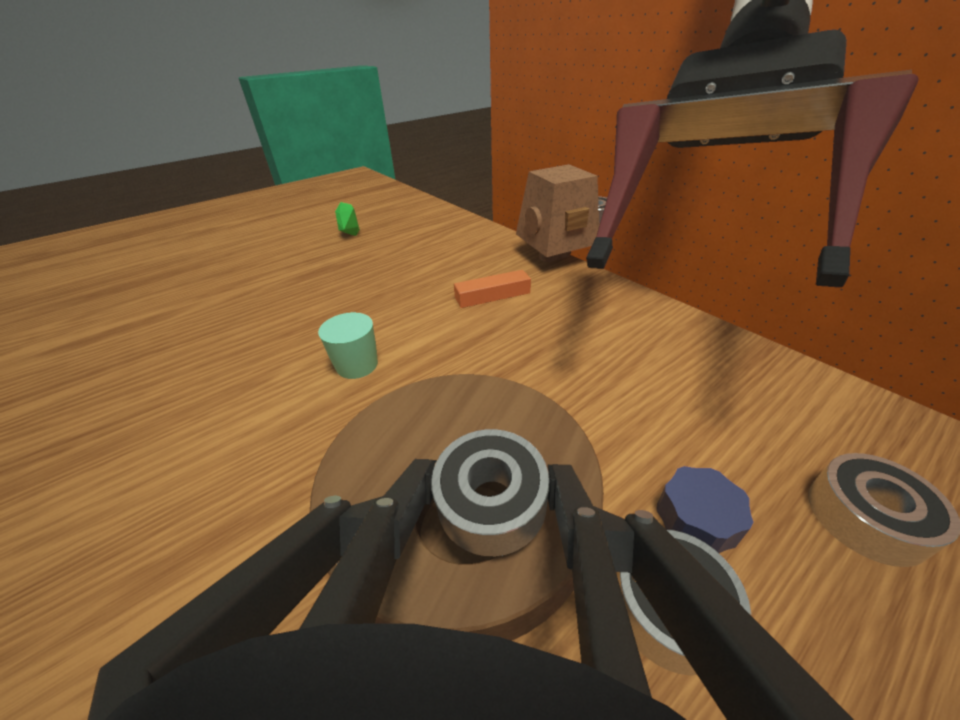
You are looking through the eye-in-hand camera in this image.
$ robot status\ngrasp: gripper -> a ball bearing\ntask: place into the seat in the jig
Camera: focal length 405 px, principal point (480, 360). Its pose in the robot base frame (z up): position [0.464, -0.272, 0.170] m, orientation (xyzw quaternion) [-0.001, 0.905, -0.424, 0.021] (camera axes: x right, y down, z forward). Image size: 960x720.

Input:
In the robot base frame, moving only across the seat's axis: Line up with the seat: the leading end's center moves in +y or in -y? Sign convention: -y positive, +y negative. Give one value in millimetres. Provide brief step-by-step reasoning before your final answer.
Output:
Move right ≈ -9.4 mm, along [-1.00, -0.08, 0.00]
Move away from the camera ≈ 0.9 mm, along [0.08, -1.00, 0.00]
y: -9.4 × -0.08 + 0.9 × -1.0 = -0.1 mm
Answer: 0.1
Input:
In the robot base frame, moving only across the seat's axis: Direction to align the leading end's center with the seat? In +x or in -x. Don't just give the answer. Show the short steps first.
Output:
Move right ≈ -9.4 mm, along [-1.00, -0.08, 0.00]
Move away from the camera ≈ 0.9 mm, along [0.08, -1.00, 0.00]
x: -9.4 × -1.0 + 0.9 × 0.08 = 9.5 mm
Answer: +x
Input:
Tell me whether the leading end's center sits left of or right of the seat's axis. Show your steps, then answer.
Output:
Leading end at (491, 500), seat at (468, 508)
Gap along the axis ≈ 6.3 mm
Pushed straight in, it lands at (492, 508)
Its miss has a component of 23.8 px right
Scale that way ≈ 2.53 px/mm
Offset = 23.8 / 2.53 = 9.4 mm
Answer: right
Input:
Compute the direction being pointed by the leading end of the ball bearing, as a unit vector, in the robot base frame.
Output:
[-0.02, -0.05, -1.00]
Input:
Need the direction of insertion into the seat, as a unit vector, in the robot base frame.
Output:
[0.00, 0.00, -1.00]
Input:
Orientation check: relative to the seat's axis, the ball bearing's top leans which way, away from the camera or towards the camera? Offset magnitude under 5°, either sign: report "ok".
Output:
ok
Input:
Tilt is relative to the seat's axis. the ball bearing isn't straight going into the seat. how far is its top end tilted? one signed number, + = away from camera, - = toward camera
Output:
-3°
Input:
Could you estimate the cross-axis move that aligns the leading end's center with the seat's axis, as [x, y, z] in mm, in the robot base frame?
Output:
[9.4, -0.1, 0.0]
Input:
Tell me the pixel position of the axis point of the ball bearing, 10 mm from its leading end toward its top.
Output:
(490, 486)
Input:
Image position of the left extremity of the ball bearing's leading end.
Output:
(437, 505)
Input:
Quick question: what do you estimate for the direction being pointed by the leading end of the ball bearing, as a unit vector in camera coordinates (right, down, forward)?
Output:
[0.06, 0.73, 0.68]
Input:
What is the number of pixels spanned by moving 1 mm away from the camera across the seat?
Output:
2.3
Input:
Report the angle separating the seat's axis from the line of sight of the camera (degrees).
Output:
30
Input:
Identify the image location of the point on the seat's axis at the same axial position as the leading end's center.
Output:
(467, 499)
